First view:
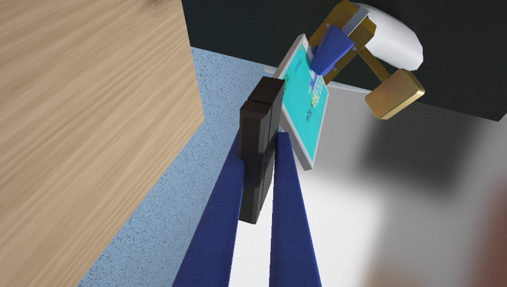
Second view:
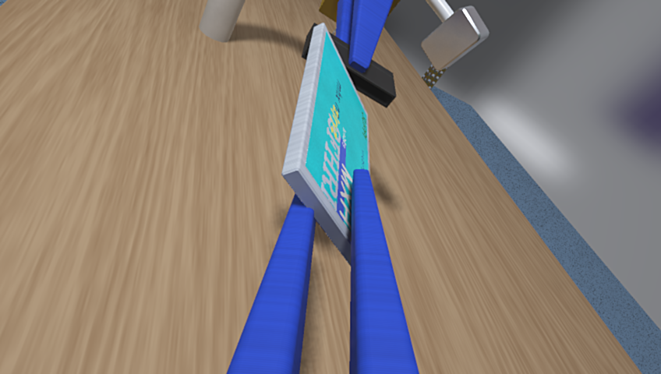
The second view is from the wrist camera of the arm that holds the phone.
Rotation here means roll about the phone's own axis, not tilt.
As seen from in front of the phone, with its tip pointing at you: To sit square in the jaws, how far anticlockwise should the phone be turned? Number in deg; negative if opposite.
28
